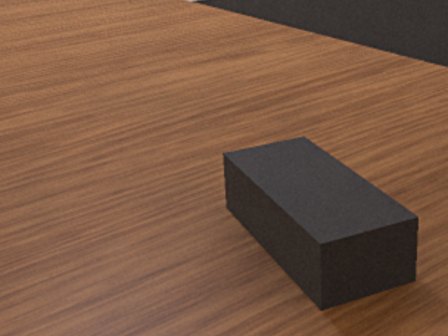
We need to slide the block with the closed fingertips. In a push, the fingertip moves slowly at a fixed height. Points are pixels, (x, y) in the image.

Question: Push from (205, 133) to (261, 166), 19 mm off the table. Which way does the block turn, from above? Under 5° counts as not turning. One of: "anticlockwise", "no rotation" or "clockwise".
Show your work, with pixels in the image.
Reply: In the image, it goes mostly right.
The center of mass is at (311, 212). Projected to the push's height, it's at (311, 195).
The push's line passes through the center of mass.
Pushing right, through the center of mass, slides it with almost no turn.
Answer: no rotation
